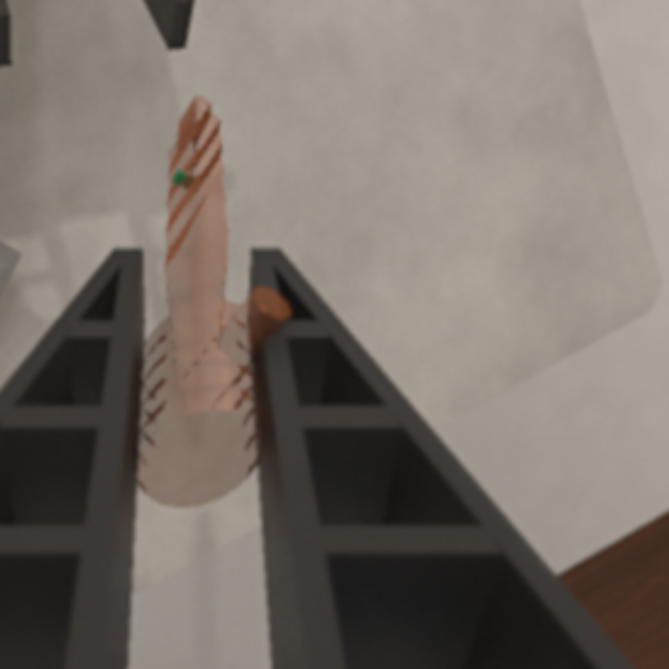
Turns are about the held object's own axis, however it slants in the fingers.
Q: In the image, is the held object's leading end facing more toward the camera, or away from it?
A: away
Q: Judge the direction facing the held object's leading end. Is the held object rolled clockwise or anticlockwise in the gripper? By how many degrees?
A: 30° anticlockwise
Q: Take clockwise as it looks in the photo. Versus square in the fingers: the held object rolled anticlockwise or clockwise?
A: clockwise
